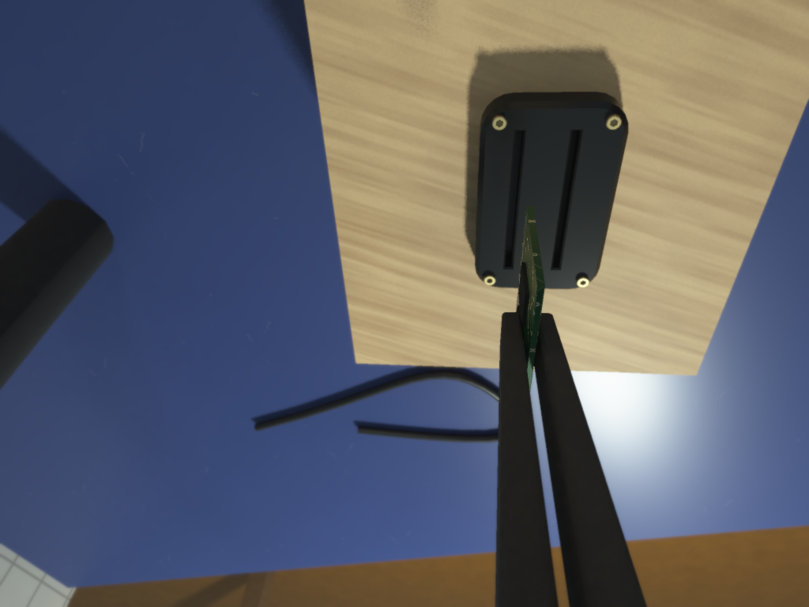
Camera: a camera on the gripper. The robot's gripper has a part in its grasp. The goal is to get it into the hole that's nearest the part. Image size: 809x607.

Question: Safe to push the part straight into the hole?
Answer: Yes. It's lined up and straight, so slide it straight in.

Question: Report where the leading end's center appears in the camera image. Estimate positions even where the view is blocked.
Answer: [521, 286]

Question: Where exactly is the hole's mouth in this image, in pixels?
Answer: [513, 205]

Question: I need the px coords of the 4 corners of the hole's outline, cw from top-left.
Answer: [516, 131], [524, 131], [511, 268], [504, 268]

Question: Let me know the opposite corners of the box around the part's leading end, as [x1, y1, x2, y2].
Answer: [511, 207, 532, 350]

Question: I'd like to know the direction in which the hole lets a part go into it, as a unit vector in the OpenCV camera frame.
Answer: [0.09, -0.64, 0.76]

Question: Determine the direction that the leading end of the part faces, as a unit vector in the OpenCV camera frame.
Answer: [0.09, -0.64, 0.76]

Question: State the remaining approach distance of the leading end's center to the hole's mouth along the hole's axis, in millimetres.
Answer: 43 mm

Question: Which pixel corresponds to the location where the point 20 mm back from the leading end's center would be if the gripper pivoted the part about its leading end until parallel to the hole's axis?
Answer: [526, 336]

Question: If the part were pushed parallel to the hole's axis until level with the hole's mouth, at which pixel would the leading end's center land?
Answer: [513, 205]

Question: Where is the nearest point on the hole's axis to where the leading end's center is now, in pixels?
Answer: [521, 286]

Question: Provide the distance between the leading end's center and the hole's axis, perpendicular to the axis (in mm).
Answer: 0 mm
